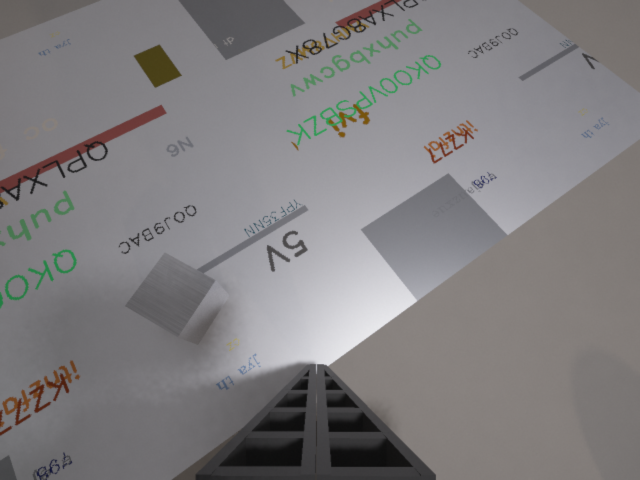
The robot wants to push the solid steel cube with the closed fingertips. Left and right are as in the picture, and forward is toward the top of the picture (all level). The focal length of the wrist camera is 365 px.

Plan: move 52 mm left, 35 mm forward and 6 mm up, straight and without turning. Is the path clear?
No

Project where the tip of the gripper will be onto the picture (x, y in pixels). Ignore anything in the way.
(197, 290)
